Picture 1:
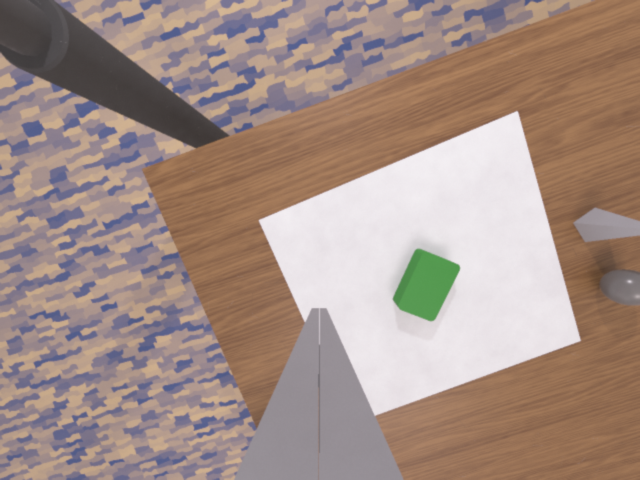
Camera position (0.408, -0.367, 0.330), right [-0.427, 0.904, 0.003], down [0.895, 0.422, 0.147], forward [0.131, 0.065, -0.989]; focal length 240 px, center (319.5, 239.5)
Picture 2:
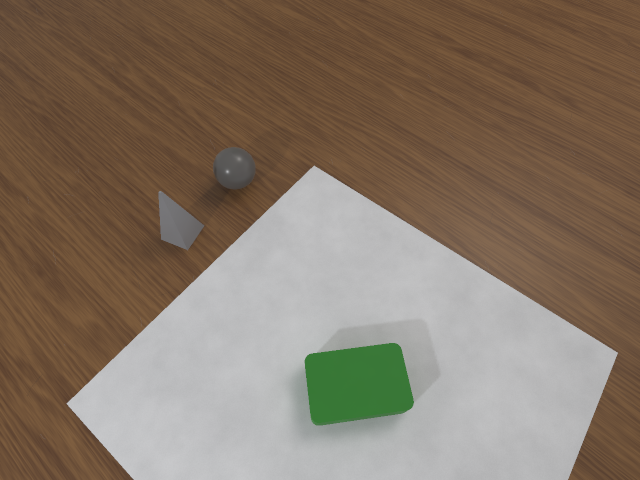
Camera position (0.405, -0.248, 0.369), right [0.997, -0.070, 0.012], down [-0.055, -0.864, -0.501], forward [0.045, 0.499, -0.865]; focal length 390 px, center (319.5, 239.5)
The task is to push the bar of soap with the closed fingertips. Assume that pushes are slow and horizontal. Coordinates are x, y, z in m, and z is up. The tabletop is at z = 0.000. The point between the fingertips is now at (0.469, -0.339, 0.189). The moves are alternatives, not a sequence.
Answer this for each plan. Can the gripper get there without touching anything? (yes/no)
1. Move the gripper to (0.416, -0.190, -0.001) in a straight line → no
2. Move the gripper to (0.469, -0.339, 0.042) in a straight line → yes
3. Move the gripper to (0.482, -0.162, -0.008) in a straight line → no
